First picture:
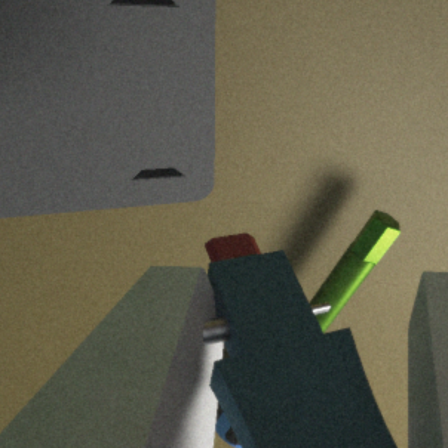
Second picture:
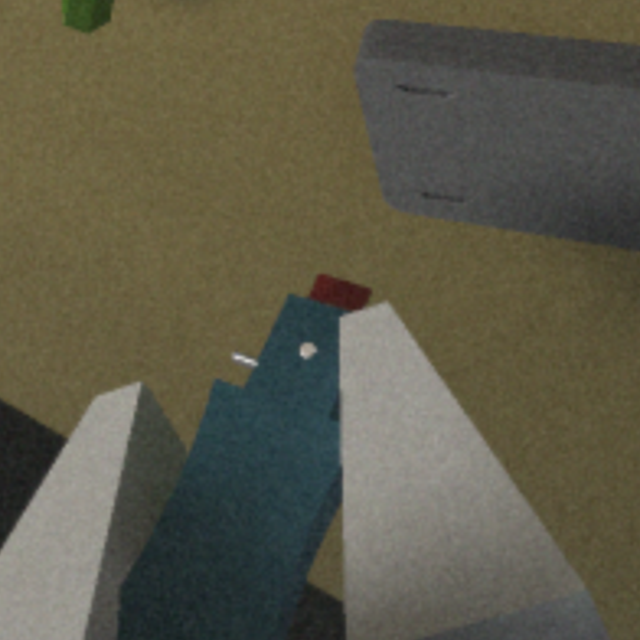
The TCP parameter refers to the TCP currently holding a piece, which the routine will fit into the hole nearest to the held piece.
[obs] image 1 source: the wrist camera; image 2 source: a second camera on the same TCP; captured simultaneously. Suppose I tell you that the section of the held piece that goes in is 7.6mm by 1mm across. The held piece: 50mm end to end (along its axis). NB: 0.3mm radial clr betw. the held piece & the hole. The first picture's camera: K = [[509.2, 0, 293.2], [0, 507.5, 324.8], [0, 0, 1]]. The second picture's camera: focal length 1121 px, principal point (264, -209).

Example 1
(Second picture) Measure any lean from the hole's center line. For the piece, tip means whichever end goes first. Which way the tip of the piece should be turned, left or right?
It should be turned to the left.

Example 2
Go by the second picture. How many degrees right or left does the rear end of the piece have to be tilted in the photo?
8° right.

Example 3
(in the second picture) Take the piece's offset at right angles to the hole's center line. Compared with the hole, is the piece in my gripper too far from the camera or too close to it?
It's too far from the camera.

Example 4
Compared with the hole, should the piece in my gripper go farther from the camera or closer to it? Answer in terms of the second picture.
It should go closer to the camera.

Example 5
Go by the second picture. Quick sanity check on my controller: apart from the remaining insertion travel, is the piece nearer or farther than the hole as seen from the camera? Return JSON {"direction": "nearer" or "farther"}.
{"direction": "farther"}

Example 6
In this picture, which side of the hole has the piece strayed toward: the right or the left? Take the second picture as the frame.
It has strayed toward the left.

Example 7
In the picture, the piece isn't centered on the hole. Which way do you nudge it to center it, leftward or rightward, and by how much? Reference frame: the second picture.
Rightward, 5 mm

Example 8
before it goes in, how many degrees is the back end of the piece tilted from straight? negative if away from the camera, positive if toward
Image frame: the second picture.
+11°

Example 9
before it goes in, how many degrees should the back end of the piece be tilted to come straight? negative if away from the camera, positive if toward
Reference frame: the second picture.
-11°

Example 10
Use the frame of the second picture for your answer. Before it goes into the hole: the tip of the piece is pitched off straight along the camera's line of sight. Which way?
Away from the lens
